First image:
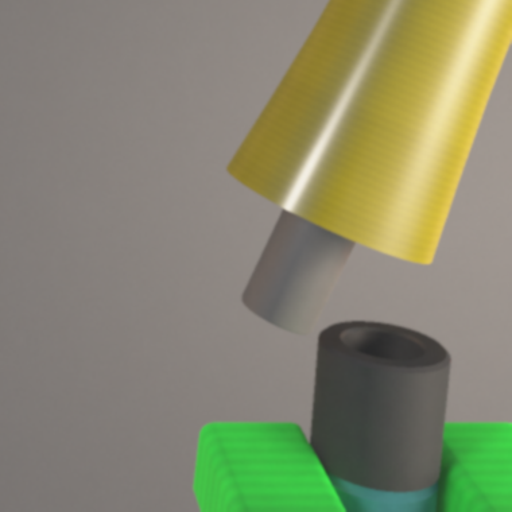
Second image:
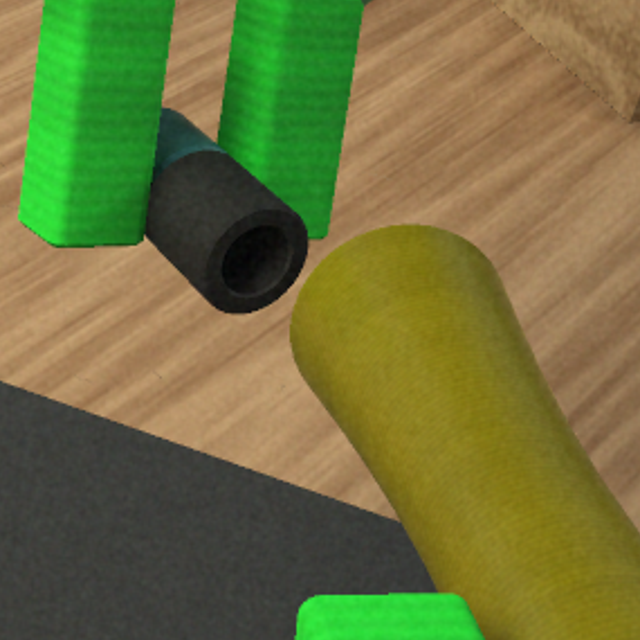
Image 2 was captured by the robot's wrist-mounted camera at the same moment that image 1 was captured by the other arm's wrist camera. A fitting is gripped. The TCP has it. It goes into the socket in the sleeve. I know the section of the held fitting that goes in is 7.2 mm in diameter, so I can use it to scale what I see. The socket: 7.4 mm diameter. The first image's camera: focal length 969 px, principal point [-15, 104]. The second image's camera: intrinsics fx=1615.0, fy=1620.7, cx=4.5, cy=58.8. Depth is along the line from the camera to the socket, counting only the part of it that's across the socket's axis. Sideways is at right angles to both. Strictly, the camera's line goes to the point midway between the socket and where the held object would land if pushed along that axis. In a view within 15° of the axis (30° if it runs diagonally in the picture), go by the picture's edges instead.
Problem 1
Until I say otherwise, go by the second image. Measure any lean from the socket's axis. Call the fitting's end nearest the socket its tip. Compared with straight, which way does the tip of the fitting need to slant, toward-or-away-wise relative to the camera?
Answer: Toward the camera
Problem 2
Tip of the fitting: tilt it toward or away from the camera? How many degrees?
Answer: Toward, 18°
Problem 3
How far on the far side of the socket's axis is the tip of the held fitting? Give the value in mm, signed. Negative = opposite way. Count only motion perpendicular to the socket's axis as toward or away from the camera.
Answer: 8.9
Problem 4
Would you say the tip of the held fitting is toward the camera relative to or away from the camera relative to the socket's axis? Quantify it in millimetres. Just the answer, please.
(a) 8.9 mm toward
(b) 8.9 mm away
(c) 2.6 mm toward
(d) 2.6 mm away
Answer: b
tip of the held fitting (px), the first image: [275, 315]
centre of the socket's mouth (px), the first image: [383, 342]
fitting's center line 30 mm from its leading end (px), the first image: [413, 29]
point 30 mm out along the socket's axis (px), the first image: [411, 37]
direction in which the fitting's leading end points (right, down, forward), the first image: [-0.37, 0.91, 0.17]
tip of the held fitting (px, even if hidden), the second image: [367, 269]
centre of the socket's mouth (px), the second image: [256, 261]
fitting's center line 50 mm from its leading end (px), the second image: [555, 595]
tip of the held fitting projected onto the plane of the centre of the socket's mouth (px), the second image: [350, 255]
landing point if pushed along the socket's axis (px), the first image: [273, 343]
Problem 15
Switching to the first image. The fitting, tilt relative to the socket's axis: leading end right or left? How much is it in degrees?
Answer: left, 20°
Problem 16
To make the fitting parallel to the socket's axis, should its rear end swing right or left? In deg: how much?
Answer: left, 20°
